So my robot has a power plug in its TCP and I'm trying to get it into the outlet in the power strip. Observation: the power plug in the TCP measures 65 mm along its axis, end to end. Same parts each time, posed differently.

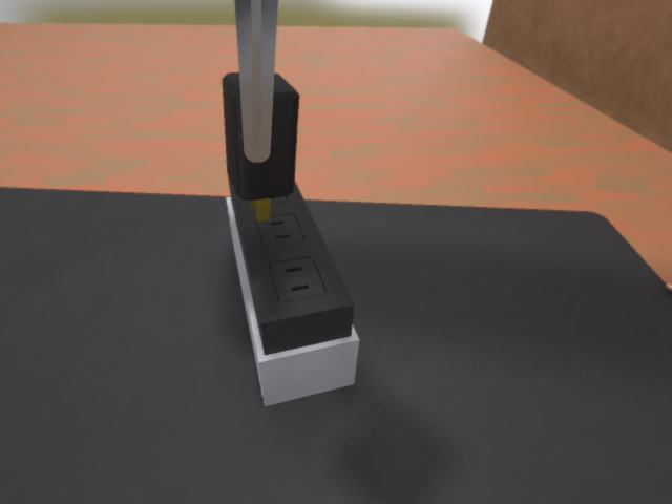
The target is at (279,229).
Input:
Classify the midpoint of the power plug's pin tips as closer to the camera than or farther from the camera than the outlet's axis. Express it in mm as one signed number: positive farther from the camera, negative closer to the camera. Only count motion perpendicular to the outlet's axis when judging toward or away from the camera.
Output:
-1.3

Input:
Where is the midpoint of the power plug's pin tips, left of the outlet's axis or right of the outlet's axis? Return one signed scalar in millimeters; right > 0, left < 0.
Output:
-9.6

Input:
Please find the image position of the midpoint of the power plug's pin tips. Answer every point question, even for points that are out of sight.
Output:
(259,213)

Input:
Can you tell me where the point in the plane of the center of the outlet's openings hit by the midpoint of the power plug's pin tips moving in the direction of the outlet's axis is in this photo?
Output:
(261,232)

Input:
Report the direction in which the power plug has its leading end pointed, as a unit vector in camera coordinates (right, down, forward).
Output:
[-0.10, 0.79, 0.61]

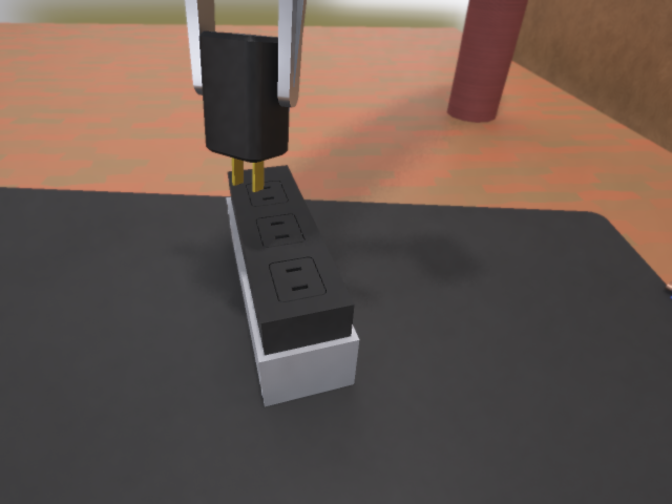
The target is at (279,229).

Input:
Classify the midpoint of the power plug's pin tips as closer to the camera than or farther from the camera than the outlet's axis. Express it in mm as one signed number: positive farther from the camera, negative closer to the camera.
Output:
-3.9

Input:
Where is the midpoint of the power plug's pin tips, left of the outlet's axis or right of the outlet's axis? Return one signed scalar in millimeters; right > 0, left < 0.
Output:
-14.1

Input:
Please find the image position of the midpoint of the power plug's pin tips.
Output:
(248,187)

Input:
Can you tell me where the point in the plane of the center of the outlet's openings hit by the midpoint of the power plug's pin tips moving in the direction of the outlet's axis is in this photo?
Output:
(253,235)

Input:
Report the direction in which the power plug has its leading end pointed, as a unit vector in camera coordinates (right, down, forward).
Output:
[-0.08, 0.88, 0.47]

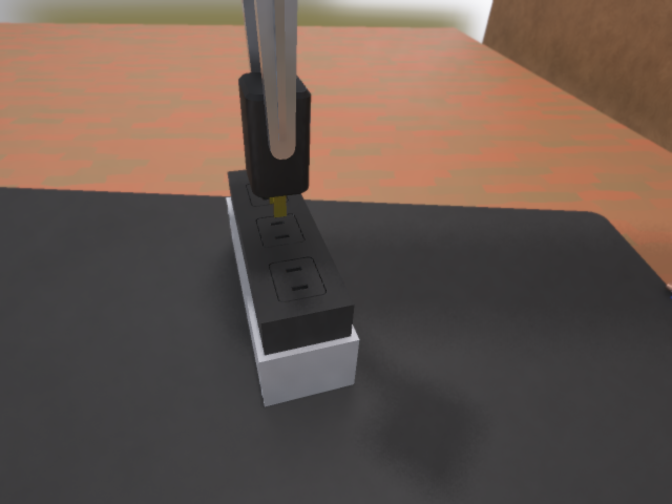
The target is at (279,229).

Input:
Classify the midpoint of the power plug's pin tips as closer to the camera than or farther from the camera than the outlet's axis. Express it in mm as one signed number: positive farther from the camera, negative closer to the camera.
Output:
2.7

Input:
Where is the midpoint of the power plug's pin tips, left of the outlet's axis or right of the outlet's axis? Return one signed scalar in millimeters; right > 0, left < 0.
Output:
-0.4

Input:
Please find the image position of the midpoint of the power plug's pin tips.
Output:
(277,209)

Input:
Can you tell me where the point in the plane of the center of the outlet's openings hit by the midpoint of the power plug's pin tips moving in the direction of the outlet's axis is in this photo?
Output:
(278,226)

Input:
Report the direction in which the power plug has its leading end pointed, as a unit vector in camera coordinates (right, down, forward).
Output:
[-0.05, 0.77, 0.64]

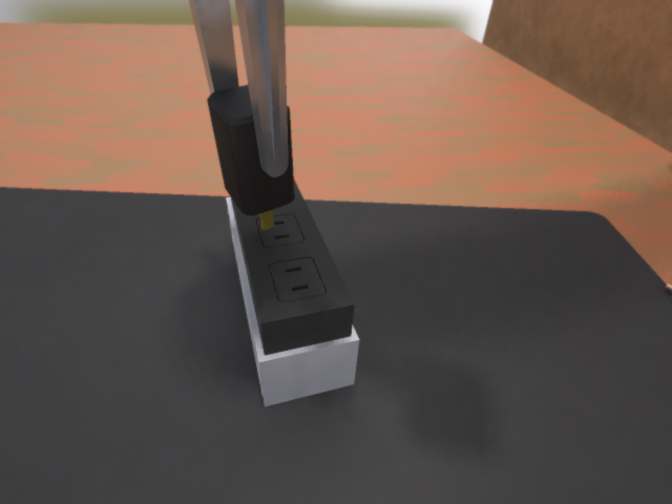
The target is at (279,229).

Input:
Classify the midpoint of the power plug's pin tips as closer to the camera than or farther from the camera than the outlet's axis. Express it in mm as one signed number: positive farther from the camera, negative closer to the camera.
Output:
-1.2

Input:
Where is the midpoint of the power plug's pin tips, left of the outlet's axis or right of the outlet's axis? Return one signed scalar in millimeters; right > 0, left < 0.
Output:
-8.3

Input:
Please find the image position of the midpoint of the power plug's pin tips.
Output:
(263,221)

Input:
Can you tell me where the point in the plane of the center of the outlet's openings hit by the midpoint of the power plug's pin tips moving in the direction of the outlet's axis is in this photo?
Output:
(264,232)

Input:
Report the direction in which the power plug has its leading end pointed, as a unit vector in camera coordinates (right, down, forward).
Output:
[-0.01, 0.72, 0.70]

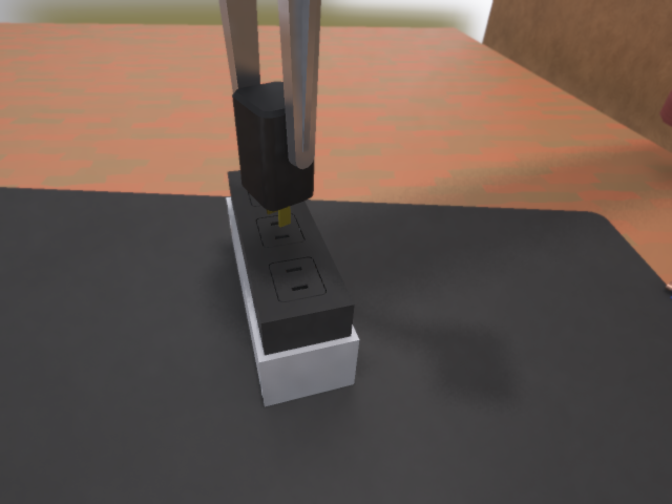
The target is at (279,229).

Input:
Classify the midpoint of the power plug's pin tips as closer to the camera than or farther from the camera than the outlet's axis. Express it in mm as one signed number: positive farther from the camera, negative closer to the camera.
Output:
-0.1

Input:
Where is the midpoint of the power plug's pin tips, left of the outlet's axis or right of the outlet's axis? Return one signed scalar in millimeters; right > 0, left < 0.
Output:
-0.3

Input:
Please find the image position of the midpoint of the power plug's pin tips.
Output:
(278,218)

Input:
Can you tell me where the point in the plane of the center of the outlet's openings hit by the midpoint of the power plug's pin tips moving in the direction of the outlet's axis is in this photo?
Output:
(279,229)

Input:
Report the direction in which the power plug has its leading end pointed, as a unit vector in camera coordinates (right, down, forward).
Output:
[-0.04, 0.75, 0.66]

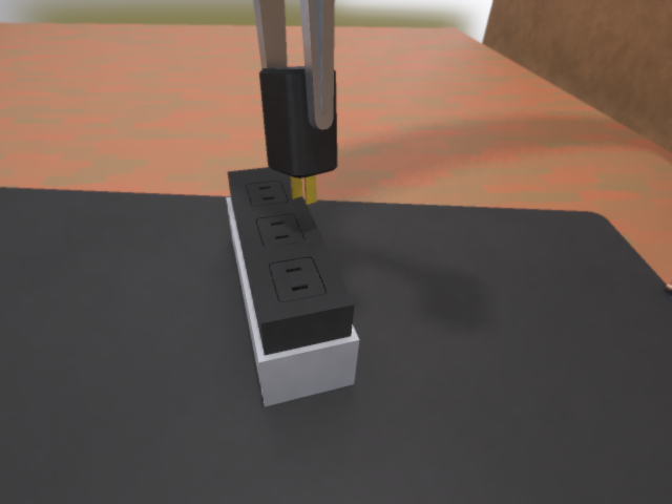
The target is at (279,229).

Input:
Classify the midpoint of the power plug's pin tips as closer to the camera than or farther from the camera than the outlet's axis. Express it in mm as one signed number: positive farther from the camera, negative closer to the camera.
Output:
8.5

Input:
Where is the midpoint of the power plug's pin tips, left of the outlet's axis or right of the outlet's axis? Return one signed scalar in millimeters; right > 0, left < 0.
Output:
13.6

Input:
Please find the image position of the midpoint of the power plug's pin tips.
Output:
(304,200)

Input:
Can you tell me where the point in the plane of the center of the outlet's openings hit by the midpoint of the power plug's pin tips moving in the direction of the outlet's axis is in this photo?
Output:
(304,220)

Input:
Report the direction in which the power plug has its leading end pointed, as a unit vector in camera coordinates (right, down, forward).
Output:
[0.03, 0.90, 0.44]

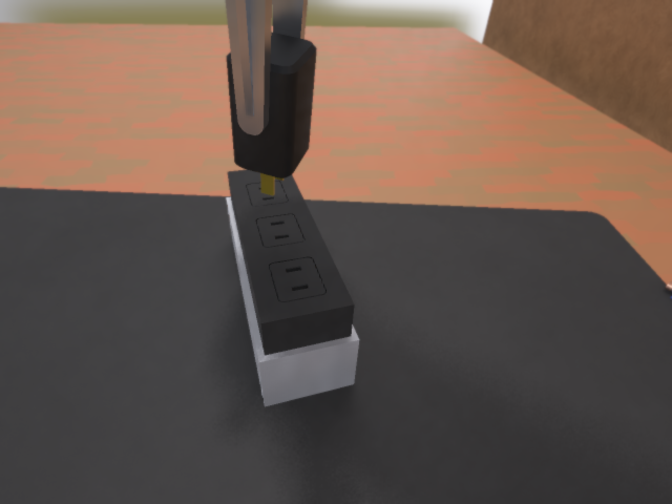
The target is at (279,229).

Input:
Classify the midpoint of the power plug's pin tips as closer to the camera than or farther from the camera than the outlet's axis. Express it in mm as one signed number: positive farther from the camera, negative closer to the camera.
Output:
-2.4

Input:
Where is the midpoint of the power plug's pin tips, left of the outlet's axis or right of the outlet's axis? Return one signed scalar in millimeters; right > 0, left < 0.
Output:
-2.2

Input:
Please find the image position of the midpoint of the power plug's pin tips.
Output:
(272,186)

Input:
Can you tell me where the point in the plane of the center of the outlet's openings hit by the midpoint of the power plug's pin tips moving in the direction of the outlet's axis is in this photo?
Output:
(275,232)

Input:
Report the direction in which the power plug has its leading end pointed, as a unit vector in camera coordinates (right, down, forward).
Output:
[-0.10, 0.68, 0.72]

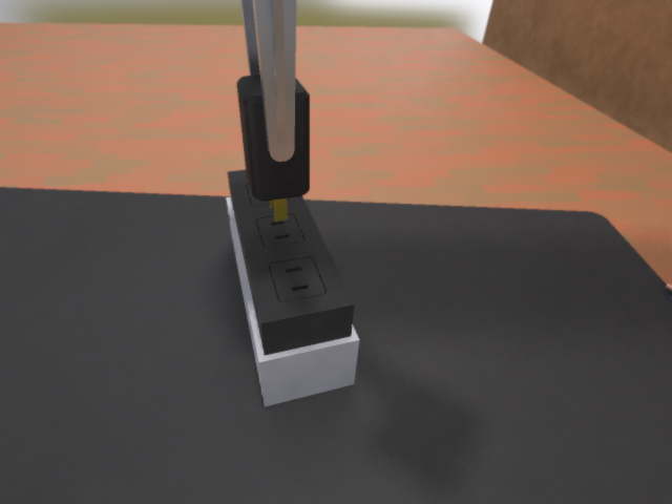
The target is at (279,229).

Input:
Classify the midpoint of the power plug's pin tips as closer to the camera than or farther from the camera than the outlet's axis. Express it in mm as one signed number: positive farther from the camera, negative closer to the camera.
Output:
0.0

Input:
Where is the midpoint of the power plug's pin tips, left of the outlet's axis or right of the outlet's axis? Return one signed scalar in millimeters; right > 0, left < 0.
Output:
0.0

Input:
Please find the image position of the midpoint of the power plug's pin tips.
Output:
(278,213)

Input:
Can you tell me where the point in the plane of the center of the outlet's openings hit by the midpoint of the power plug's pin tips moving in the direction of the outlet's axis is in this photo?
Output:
(279,229)

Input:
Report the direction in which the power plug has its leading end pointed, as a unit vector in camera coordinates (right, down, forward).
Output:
[-0.03, 0.78, 0.62]
